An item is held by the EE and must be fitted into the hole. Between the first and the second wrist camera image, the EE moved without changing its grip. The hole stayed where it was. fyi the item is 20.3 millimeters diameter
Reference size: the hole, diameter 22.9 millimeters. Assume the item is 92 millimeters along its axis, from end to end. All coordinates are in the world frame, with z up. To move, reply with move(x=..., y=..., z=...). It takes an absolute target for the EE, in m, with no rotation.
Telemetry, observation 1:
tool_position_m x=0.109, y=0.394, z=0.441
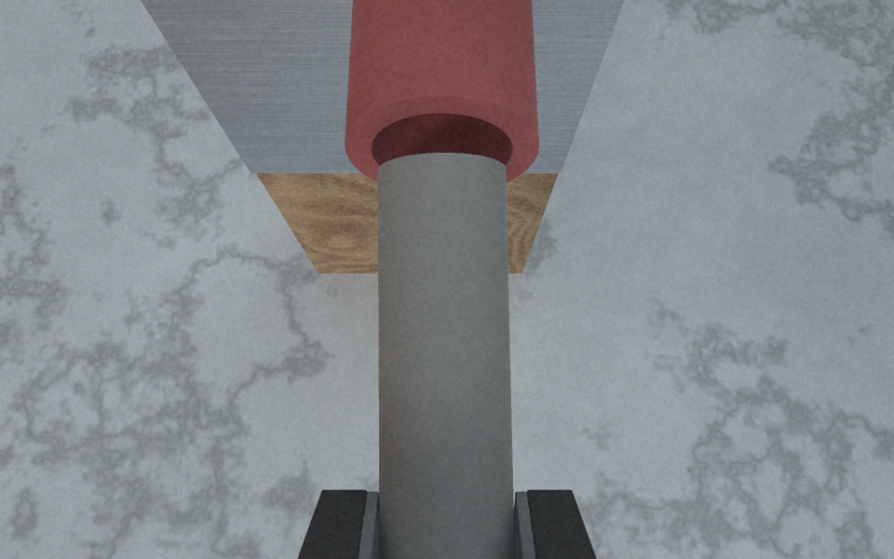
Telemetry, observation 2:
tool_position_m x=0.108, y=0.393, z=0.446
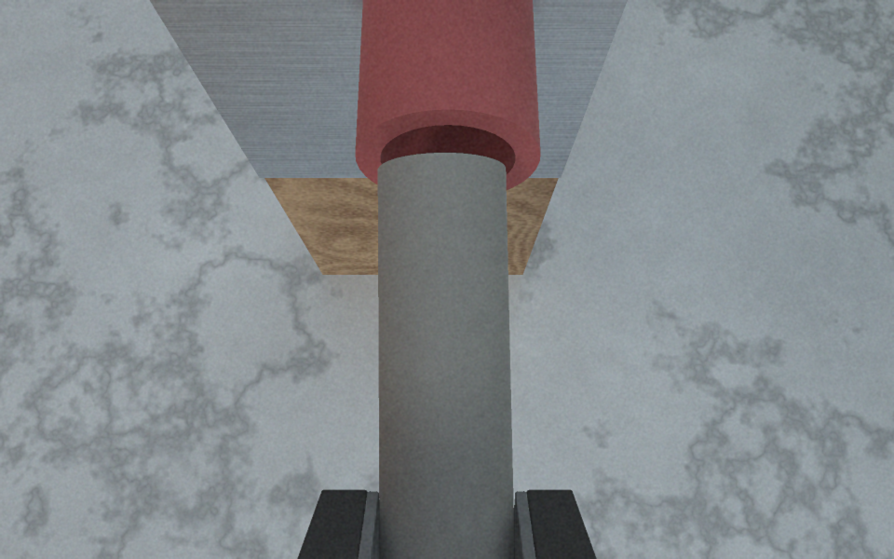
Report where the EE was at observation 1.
x=0.109, y=0.394, z=0.441
